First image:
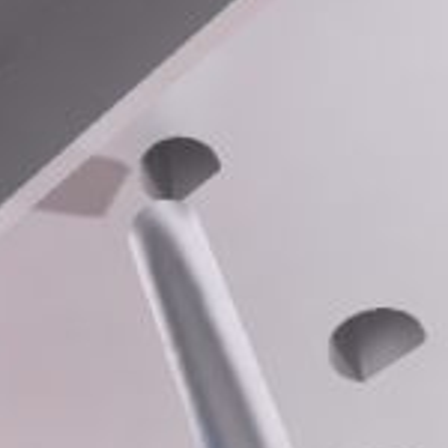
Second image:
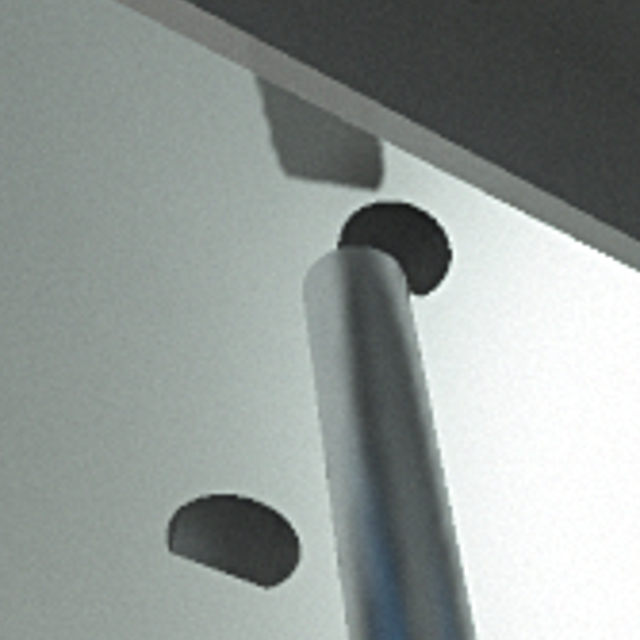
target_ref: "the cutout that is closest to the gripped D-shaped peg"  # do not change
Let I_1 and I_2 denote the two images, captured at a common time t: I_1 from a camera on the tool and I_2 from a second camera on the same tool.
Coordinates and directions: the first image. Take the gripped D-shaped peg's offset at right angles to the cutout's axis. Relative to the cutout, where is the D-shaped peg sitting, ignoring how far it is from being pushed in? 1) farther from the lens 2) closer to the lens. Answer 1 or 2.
1

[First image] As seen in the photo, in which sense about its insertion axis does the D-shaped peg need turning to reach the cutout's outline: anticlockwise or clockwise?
clockwise

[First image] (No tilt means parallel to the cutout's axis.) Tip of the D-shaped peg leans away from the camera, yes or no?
Yes

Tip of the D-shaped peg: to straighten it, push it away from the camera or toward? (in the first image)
Toward

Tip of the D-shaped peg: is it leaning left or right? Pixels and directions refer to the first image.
Left.

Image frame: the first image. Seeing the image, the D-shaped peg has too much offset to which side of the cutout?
The left

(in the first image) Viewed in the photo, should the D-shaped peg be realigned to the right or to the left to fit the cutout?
Right
